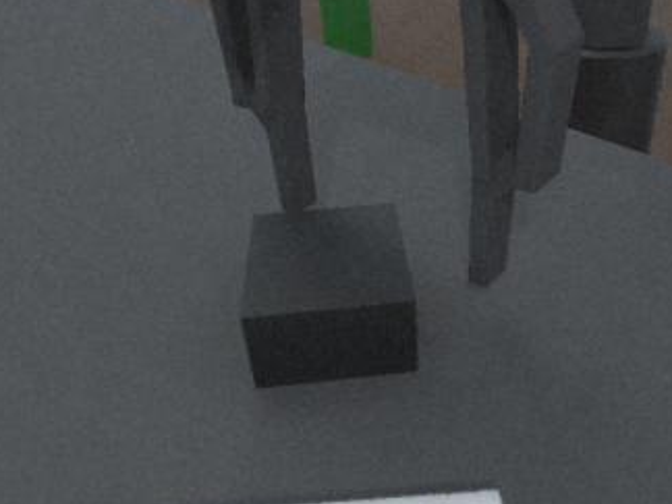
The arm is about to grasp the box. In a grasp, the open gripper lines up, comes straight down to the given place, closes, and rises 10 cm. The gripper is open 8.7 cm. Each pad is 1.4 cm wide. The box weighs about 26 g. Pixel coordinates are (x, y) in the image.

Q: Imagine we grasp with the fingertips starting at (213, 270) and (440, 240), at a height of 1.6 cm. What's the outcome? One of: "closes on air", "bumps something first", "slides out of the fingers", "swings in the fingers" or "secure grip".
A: secure grip
